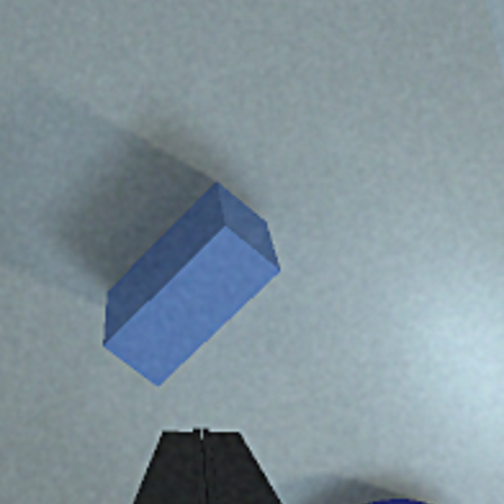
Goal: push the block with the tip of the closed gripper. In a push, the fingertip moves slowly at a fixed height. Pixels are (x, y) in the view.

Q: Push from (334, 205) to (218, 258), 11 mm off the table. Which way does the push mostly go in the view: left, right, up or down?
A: left

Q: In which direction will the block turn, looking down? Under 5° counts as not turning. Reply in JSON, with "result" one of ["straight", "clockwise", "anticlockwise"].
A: {"result": "straight"}
